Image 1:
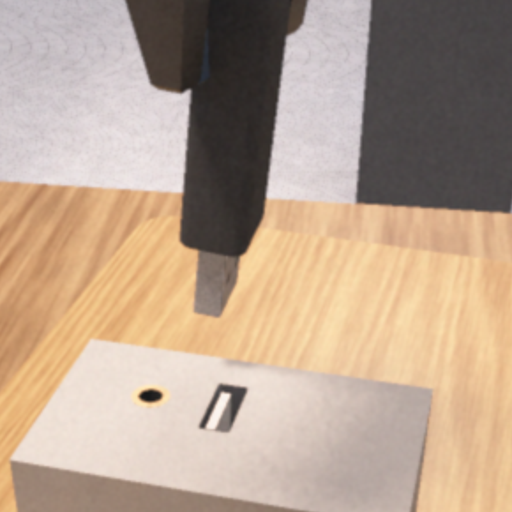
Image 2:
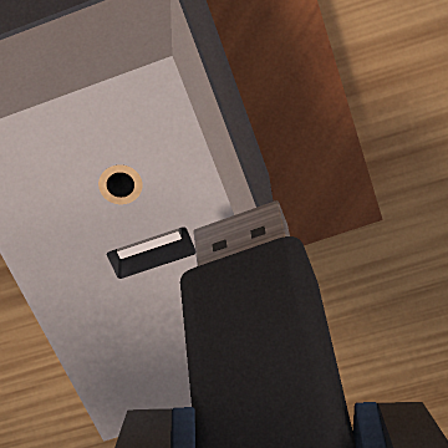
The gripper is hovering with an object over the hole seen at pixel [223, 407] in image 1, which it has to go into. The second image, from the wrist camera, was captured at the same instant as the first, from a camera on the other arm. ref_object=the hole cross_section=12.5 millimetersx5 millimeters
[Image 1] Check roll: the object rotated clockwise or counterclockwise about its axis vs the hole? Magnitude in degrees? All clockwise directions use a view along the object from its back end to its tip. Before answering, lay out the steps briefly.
Across its tip, its midline runs from x=201, y=295 to x=229, y=300
Matched to the hole, that would run from x=202, y=294 to x=229, y=300
So it's rolled about 1° counterclockwise
So: Counterclockwise, 1 deg
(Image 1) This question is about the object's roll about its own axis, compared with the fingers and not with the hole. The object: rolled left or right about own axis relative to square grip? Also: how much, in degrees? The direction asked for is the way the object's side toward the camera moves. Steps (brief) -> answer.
Across its tip, its midline runs from x=201, y=295 to x=229, y=300
Square in the fingers, that would run from x=203, y=292 to x=227, y=302
So it's rolled about 19° right
So: Right, 19 deg
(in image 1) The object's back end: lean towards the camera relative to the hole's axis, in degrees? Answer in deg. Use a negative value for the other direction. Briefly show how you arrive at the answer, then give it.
If it were straight, the object would be seen about 60° from end-on
It's seen about 59° from end-on
Its back end leans 60 - 59 = 1° closer to the camera, so its tip points farther from the camera
So: 1
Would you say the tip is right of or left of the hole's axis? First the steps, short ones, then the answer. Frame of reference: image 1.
Tip at x=215, y=297, hole at x=223, y=407
Gap along the axis ≈ 10.3 mm
Pushed straight in, it lands at x=215, y=352
Its miss has a component of 8.2 px left
Scale that way ≈ 6.25 px/mm
Offset = 8.2 / 6.25 = 1.3 mm
So: Left
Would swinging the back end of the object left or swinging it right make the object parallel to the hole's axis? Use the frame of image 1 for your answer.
Left
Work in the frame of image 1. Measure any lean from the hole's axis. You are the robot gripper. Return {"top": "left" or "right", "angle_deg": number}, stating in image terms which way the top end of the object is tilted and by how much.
{"top": "right", "angle_deg": 5}
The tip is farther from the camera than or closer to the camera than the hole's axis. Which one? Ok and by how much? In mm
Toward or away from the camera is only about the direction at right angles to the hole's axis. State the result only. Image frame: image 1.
Farther, 15.7 mm
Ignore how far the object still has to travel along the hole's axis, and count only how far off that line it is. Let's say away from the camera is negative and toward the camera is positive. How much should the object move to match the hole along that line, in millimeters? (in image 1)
+15.7 mm
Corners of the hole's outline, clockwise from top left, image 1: x=218, y=382, x=249, y=387, x=229, y=433, x=197, y=428
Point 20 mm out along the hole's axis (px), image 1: x=224, y=294
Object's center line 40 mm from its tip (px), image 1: x=240, y=50
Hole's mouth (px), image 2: x=151, y=253
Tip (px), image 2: x=240, y=227
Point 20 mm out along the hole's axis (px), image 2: x=151, y=331
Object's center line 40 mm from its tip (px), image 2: x=275, y=437
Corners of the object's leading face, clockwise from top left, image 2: x=192, y=228, x=277, y=198, x=287, y=225, x=204, y=254
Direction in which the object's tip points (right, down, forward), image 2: [-0.07, -0.69, 0.72]
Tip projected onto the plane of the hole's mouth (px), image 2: x=236, y=190
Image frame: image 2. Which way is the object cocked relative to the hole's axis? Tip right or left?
Left
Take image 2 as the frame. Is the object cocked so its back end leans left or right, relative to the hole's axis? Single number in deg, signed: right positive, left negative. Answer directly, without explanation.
2
